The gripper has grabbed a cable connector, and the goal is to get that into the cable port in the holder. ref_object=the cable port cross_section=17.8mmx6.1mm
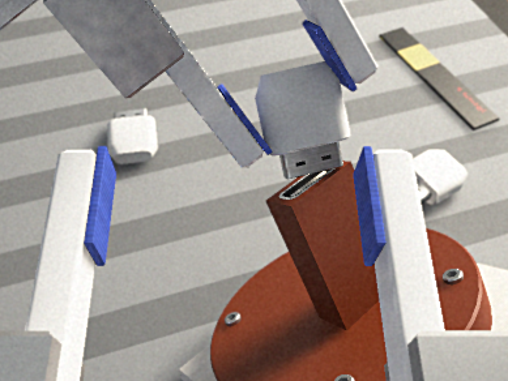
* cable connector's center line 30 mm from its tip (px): (292, 69)
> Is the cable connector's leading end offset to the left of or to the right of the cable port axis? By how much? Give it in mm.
right, 2.6 mm
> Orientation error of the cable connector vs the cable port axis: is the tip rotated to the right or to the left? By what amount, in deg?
left, 11°
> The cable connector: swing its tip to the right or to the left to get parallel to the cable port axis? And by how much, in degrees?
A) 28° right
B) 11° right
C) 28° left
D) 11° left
B
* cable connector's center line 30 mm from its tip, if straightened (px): (274, 78)
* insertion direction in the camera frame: [0.41, 0.86, 0.32]
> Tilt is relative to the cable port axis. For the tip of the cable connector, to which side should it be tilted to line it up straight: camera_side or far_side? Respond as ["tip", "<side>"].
["tip", "far_side"]
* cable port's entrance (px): (307, 181)
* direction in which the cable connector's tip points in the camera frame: [0.22, 0.96, 0.15]
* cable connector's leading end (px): (313, 171)
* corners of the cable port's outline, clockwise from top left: (280, 195), (322, 165), (335, 166), (292, 198)
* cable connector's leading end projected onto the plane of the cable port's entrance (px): (316, 178)
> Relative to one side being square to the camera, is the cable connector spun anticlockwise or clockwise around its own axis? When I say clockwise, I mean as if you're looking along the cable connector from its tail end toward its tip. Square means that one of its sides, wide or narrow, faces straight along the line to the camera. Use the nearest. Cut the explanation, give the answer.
anticlockwise
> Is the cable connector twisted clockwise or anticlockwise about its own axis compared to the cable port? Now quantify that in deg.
clockwise, 25°
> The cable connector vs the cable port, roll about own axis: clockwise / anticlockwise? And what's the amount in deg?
clockwise, 25°
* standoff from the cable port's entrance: 2.3 mm
